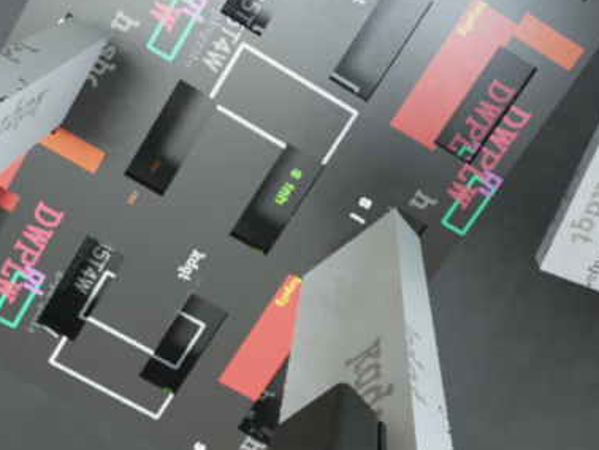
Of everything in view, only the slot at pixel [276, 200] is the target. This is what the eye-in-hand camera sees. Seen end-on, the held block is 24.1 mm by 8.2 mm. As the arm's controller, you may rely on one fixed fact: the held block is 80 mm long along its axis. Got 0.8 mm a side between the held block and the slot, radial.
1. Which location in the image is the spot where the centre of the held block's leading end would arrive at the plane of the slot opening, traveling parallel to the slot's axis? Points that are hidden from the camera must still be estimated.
[361, 226]
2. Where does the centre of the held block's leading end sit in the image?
[360, 256]
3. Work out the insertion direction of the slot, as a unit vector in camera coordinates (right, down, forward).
[0.00, -0.26, 0.97]
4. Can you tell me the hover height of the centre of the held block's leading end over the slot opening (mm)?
15 mm
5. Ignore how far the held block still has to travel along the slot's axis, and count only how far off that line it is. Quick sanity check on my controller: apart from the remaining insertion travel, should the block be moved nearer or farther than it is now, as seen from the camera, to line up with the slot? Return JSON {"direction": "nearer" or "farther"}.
{"direction": "nearer"}
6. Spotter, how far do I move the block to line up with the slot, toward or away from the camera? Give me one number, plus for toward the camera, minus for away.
+3 mm
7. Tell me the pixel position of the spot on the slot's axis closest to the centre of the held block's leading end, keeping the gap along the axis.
[268, 228]
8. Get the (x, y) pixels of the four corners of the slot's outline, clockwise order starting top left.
[287, 142], [325, 165], [266, 256], [228, 234]
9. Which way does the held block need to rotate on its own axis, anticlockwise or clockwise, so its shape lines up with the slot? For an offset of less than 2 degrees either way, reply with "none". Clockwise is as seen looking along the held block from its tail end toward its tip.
Anticlockwise
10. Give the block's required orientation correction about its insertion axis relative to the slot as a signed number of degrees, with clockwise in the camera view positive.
-19°
